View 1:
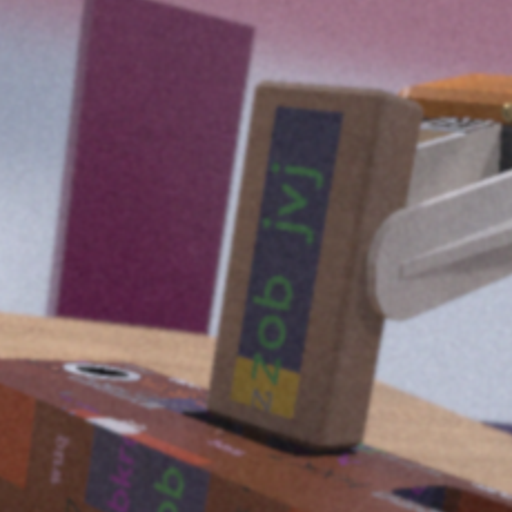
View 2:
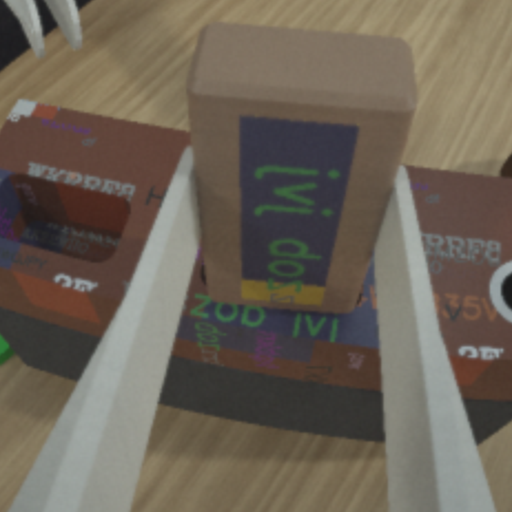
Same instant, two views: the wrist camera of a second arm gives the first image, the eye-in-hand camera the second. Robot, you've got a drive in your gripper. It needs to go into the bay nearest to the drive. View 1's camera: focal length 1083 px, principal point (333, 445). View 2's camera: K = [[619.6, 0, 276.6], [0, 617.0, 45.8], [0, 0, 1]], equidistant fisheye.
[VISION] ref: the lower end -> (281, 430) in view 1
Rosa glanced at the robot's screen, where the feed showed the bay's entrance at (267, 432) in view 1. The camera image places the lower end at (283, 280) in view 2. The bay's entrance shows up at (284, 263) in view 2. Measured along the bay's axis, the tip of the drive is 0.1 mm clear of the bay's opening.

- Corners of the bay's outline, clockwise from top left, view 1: (171, 411), (243, 410), (366, 454), (296, 458)
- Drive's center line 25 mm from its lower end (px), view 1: (301, 315)
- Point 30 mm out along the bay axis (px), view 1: (290, 290)
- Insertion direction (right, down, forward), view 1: [-0.17, 0.97, 0.19]
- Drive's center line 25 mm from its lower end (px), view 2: (288, 224)
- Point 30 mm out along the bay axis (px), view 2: (291, 192)
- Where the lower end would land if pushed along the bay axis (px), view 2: (283, 281)
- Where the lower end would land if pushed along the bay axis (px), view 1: (281, 431)
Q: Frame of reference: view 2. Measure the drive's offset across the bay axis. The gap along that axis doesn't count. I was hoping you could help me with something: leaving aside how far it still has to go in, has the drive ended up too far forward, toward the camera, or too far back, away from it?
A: forward
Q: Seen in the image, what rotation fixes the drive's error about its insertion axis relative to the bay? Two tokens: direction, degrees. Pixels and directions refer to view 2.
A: clockwise 5
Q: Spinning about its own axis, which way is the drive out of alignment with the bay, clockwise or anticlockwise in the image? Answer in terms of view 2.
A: It's out anticlockwise.
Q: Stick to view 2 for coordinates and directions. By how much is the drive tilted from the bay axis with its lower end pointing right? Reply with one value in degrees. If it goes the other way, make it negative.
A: 0
